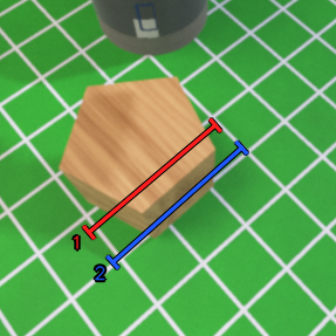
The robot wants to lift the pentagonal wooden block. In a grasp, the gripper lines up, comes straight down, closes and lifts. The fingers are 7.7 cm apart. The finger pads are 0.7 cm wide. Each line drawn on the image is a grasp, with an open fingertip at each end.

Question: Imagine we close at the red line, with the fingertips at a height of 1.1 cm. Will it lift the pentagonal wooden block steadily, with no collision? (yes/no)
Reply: yes
